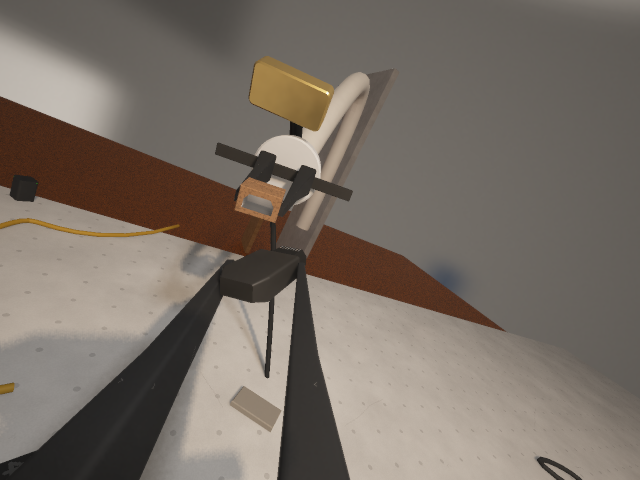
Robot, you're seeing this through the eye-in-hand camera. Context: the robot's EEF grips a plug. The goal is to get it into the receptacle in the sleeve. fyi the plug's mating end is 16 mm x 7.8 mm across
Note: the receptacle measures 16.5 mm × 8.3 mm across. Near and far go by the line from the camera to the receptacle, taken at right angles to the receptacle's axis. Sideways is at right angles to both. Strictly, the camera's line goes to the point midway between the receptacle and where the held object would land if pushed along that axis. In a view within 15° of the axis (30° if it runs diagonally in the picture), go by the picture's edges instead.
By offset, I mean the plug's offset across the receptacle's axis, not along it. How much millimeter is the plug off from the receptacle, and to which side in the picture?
24.7 mm to the right

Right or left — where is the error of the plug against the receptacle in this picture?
Right

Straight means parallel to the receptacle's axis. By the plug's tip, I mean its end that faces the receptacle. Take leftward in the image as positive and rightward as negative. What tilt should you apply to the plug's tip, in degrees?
23°

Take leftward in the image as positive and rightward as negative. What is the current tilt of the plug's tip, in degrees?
-23°

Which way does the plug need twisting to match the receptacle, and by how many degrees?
Clockwise, 16°

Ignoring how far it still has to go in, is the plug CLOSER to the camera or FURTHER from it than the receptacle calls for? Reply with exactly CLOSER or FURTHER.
FURTHER
